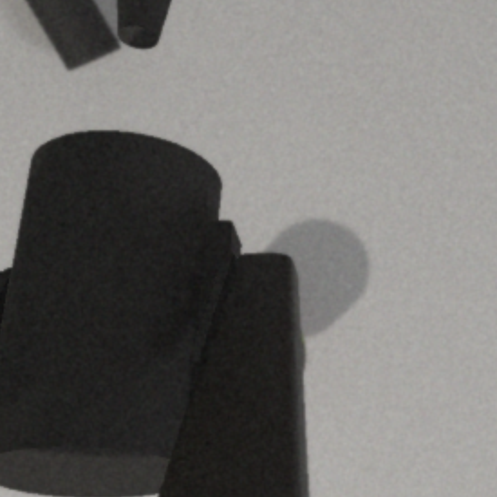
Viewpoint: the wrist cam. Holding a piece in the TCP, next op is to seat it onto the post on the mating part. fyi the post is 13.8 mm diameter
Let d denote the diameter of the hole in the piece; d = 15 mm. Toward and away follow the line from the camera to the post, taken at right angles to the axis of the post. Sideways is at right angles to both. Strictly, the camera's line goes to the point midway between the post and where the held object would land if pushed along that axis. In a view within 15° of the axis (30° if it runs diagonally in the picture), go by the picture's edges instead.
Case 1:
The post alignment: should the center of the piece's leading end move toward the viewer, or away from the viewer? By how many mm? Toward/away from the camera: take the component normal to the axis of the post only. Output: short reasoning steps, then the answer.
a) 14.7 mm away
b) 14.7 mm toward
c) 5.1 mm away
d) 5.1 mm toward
Leading end at (129, 174), post at (138, 37)
Gap along the axis ≈ 14.3 mm
Pushed straight on, it lands at (144, 66)
Its miss has a component of 26.6 px away from the viewer
Scale that way ≈ 5.22 px/mm
Offset = 26.6 / 5.22 = 5.1 mm
Final answer: d
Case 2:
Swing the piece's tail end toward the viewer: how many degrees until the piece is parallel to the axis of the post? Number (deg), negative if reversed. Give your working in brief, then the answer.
If it were straight, the piece would be seen about 60° from end-on
It's seen about 62° from end-on
Its tail end leans 62 - 60 = 2° away from the viewer, so its leading end points toward the viewer
Final answer: 2
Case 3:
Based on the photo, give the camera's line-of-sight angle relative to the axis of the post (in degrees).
54°
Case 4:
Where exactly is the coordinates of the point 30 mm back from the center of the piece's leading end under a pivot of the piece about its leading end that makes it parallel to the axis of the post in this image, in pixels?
(92, 440)
